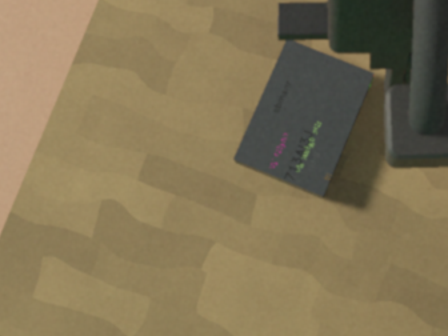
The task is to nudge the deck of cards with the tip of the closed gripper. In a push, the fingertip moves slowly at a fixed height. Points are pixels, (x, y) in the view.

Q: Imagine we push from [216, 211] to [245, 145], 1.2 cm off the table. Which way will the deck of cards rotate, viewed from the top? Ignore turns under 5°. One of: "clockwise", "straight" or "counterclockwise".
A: clockwise
